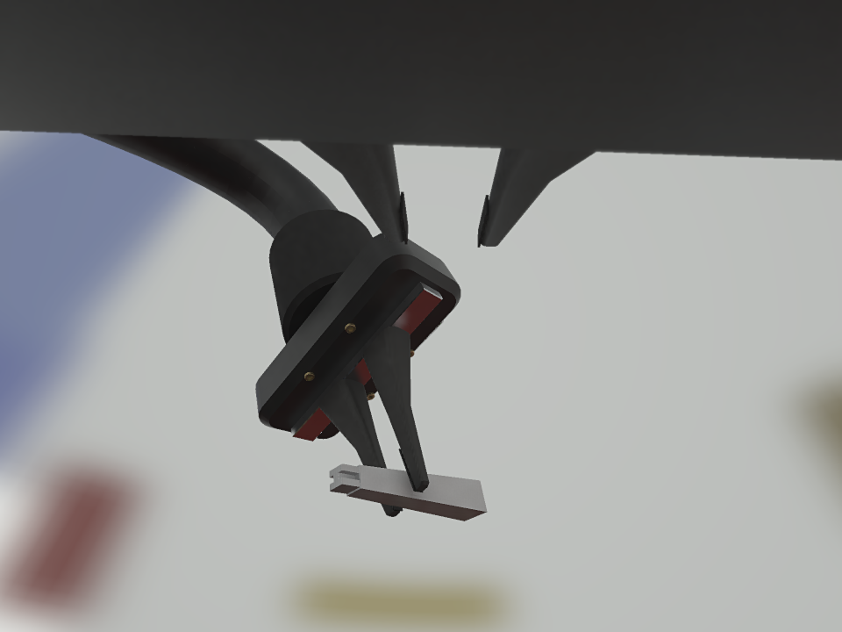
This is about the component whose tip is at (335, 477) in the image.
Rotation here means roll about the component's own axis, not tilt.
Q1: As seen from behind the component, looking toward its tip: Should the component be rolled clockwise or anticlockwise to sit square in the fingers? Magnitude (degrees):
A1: 15 deg clockwise
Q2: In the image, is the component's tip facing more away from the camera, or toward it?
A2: toward
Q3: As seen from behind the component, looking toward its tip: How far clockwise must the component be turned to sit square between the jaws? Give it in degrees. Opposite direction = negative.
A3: 15
